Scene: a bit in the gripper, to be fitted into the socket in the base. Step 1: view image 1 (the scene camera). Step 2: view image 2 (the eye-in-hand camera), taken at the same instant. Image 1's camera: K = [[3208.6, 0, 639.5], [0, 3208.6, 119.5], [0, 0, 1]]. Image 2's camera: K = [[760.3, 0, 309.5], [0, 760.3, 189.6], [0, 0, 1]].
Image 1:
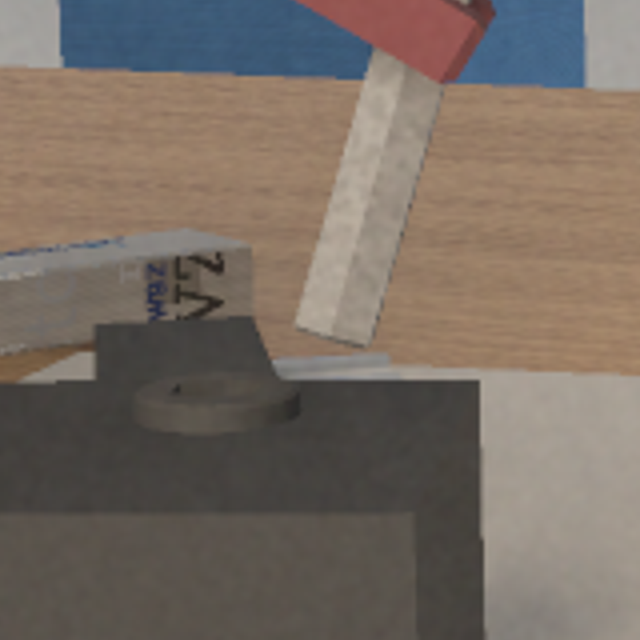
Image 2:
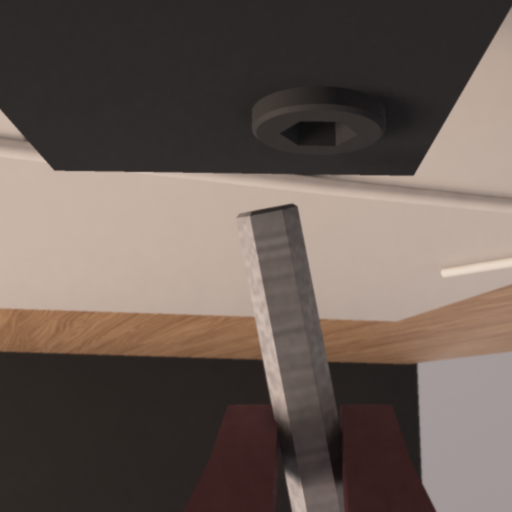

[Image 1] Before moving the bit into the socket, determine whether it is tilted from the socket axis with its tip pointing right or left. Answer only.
Left
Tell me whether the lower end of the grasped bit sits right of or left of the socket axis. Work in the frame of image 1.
Right
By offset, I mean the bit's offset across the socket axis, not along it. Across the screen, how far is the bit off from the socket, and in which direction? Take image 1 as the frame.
8.8 mm to the right
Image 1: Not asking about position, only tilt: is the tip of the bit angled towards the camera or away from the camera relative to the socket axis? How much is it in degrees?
9° towards
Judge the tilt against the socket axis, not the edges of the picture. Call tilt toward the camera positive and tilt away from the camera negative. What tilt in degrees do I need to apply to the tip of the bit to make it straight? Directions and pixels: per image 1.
-9°
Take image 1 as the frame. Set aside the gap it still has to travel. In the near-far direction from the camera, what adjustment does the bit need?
Move it farther from the camera.
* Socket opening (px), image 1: [216, 388]
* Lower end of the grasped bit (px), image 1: [331, 340]
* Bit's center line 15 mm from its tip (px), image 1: [386, 148]
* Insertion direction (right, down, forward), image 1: [0.01, 0.99, 0.13]
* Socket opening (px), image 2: [318, 134]
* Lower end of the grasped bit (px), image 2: [266, 208]
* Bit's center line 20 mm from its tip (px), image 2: [301, 394]
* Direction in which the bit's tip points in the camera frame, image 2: [-0.19, -0.98, 0.00]
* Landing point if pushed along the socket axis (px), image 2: [266, 165]
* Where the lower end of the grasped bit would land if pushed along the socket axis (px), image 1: [333, 402]
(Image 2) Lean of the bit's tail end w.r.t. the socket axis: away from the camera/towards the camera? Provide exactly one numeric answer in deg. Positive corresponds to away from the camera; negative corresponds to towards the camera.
16
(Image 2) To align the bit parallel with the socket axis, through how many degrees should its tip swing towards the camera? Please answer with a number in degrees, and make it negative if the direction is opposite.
-16
